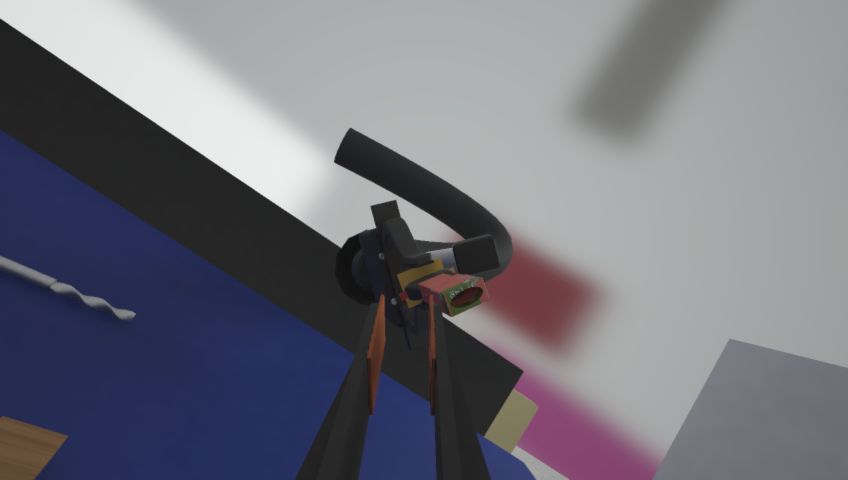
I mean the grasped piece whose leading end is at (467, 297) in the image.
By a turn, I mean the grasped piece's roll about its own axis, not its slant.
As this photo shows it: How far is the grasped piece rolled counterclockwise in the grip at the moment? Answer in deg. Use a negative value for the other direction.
5
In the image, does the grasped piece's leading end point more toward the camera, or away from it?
toward
